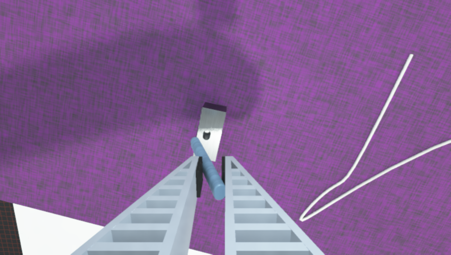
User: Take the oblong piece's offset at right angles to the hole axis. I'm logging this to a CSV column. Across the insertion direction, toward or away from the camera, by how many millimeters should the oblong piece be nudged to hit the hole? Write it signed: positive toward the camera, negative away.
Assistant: -12
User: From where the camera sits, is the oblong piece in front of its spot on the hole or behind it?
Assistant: in front
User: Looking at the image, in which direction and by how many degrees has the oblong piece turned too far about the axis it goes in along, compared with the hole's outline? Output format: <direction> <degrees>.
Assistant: counterclockwise 13
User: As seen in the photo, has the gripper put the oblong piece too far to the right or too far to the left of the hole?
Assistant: It has put it too far to the left.
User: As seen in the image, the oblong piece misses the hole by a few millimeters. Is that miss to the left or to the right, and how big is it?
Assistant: To the left, 7 mm
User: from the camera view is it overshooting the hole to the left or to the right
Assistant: to the left
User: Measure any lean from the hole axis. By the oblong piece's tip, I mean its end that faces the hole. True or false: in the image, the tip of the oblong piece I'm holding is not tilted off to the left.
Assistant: False
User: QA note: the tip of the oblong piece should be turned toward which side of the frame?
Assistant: Right
